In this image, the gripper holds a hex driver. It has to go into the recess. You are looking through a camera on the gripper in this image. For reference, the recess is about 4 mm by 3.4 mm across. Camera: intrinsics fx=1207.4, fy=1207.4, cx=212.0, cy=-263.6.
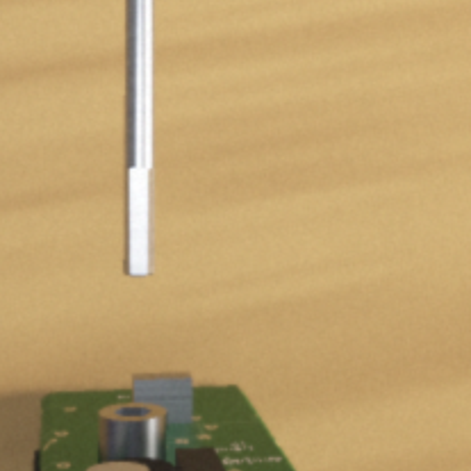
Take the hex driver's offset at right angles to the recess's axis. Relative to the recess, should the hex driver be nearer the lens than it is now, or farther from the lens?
Farther
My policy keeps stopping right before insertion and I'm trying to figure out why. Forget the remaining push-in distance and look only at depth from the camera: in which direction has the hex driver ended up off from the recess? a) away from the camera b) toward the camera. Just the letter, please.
b
